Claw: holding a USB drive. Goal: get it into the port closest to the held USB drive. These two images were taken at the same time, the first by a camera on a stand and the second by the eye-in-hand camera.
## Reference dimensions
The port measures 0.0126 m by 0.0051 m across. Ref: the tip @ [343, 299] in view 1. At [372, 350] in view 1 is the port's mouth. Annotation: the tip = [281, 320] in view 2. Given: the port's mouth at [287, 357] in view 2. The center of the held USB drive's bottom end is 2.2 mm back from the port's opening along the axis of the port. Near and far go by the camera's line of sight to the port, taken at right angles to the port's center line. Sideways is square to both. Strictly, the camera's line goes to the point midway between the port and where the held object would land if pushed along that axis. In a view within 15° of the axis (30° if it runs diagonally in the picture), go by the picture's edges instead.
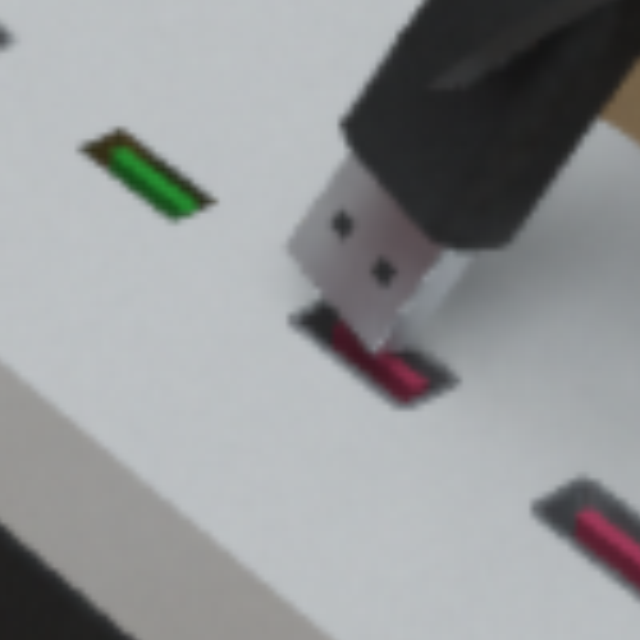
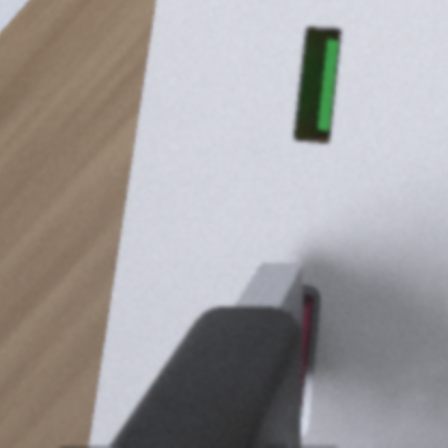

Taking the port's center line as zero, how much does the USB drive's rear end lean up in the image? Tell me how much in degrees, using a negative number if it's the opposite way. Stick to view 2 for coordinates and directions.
-21.7
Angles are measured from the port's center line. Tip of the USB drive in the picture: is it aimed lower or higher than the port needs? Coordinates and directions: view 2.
higher
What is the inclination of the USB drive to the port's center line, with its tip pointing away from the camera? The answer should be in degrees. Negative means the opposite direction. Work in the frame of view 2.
15.0
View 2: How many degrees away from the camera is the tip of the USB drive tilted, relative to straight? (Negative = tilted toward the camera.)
15.0°
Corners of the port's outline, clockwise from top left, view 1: [294, 320], [343, 296], [451, 380], [403, 405]
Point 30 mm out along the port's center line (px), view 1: [406, 32]
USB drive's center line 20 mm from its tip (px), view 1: [475, 109]
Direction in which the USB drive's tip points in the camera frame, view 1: [-0.50, 0.80, 0.33]
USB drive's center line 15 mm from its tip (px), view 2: [237, 406]
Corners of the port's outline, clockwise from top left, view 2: [274, 288], [315, 294], [300, 429], [259, 420]
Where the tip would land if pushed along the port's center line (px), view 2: [294, 315]
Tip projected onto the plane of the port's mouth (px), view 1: [341, 322]
